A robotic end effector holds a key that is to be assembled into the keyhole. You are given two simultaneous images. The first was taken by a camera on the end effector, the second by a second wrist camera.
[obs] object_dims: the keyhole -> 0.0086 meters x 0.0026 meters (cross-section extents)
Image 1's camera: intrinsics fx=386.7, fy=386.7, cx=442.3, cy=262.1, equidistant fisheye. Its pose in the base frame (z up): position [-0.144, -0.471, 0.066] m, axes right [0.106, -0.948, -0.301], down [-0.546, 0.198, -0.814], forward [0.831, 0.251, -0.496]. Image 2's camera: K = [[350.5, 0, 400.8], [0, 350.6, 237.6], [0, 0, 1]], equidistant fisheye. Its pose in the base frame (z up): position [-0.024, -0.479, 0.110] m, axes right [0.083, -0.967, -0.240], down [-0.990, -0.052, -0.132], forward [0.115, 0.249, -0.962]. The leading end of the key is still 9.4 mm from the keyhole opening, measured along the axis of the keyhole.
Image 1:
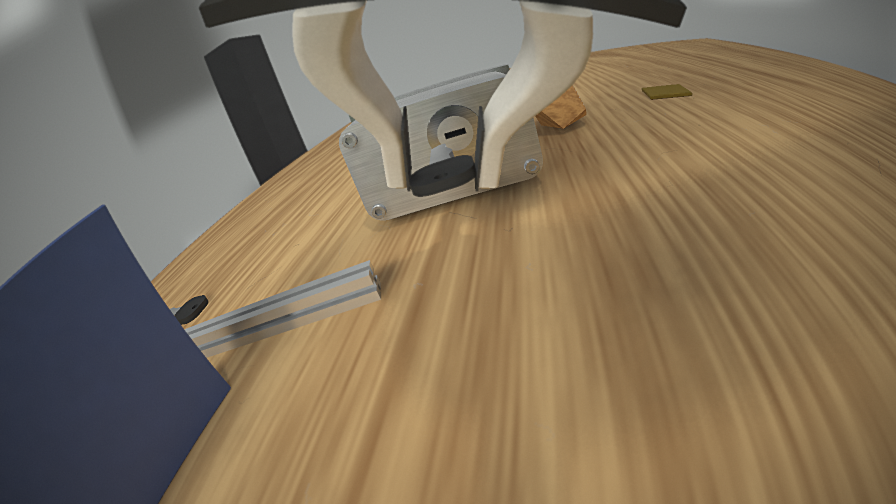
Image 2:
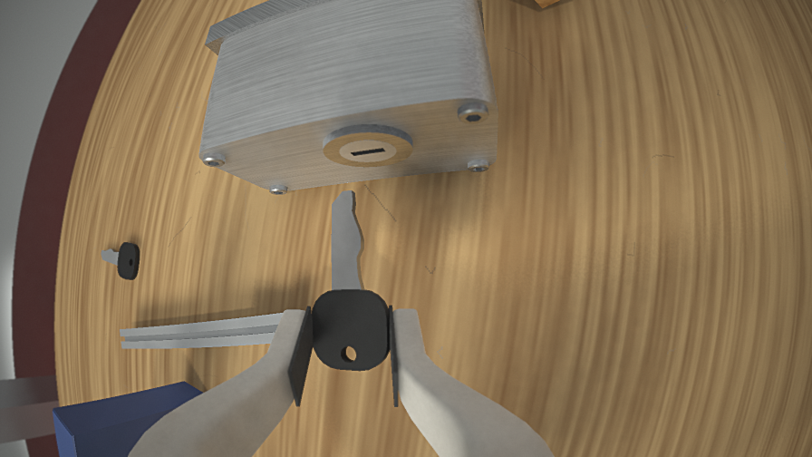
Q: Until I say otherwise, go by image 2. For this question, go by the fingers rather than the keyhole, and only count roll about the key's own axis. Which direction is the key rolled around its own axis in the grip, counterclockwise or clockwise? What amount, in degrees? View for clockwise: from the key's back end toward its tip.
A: 19° counterclockwise
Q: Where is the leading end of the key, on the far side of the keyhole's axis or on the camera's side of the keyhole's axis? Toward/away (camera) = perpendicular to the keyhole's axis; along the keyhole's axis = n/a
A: far side
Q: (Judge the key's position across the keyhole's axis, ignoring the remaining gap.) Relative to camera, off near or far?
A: Far
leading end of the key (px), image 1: (442, 147)
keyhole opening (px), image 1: (455, 133)
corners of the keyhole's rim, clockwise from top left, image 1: (443, 133), (464, 127), (466, 133), (445, 139)
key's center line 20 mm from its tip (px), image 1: (442, 161)
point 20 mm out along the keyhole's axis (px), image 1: (457, 145)
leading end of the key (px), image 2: (348, 191)
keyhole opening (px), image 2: (367, 151)
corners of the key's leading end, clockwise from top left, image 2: (342, 191), (351, 190), (354, 192), (346, 193)
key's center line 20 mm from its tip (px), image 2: (348, 271)
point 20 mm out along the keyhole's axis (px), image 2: (368, 230)
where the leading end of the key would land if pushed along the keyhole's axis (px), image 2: (348, 157)
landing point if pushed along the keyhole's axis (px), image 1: (442, 141)
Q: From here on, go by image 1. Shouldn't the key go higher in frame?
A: Yes
